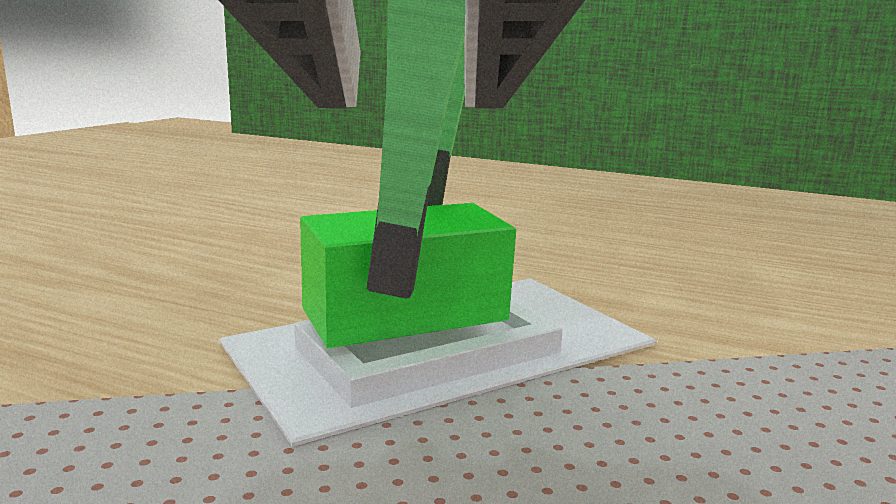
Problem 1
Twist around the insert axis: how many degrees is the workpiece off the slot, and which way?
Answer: 7°, clockwise
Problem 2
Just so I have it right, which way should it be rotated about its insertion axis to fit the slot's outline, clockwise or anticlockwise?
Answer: Anticlockwise
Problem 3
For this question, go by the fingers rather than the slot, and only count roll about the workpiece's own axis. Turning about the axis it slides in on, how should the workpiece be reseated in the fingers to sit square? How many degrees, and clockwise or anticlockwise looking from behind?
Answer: 31 degrees clockwise
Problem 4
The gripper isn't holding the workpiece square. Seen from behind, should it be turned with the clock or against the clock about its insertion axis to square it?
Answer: It should be turned with the clock.
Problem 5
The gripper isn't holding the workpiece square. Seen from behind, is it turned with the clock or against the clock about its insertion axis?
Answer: It's turned against the clock.
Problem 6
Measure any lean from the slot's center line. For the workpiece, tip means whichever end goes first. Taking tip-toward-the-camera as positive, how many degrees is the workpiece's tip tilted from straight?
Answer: -2 degrees
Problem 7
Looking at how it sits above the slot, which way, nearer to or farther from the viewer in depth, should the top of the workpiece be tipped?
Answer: Away from the viewer
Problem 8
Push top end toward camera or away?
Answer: away
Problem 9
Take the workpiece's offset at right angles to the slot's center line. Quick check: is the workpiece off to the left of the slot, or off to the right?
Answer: It's off to the left.
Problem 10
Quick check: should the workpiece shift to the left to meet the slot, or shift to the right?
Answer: It should shift to the right.
